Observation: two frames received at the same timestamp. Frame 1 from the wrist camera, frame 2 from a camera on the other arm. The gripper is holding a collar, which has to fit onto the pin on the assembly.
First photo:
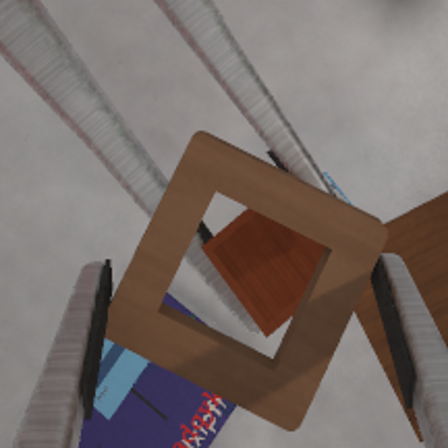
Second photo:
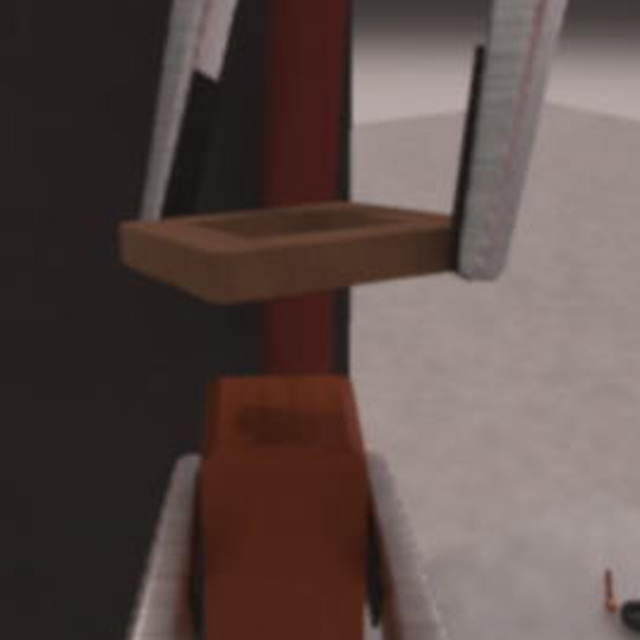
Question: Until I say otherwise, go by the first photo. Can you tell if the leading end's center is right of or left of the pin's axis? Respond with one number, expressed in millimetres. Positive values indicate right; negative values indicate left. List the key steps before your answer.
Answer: Leading end at (244, 271), pin at (272, 258)
Gap along the axis ≈ 21.8 mm
Pushed straight on, it lands at (261, 258)
Its miss has a component of 11.9 px left
Scale that way ≈ 5.02 px/mm
Offset = 11.9 / 5.02 = 2.4 mm
Answer: -2.4
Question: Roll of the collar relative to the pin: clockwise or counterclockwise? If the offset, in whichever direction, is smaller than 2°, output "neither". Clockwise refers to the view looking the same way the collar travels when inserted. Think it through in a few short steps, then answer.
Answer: Across its leading end, its midline runs from (149, 223) to (339, 319)
Matched to the pin, that would run from (177, 187) to (312, 356)
So it's rolled about 24° counterclockwise
Answer: Counterclockwise
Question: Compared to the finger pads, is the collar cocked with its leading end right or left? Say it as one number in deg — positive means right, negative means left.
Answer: 0
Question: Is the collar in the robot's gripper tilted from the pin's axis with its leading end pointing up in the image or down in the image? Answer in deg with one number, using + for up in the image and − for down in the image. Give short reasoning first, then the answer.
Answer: Leading end at (244, 271)
10 mm back along its center line: (246, 289)
If it were straight, that would be at (234, 278)
The difference has a component of 10.8 px down in the image
At about 6.63 px/mm, that's 10.8 / 6.63 = 1.6 mm
Its rear end leans asin(1.6 / 10) = 9° that way, so its leading end points up in the image
Answer: +9
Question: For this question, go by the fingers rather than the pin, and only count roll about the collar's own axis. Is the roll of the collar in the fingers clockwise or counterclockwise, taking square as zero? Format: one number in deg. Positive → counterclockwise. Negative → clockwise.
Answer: -28
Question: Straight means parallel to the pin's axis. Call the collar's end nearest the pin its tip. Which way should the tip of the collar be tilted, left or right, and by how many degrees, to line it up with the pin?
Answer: Right, 10 degrees
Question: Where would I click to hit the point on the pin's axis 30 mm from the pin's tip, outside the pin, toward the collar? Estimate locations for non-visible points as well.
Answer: (250, 276)
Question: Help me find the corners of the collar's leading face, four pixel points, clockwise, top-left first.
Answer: (196, 126), (385, 221), (293, 420), (100, 322)
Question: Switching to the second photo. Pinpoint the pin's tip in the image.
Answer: (282, 408)
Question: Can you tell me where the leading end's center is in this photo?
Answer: (296, 263)
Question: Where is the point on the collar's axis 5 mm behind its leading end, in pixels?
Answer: (295, 225)
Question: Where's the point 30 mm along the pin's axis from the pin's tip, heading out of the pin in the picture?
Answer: (281, 200)
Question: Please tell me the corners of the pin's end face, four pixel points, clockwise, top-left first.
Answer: (221, 377), (339, 375), (351, 443), (216, 446)
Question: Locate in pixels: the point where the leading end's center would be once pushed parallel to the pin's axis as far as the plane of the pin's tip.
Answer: (296, 413)
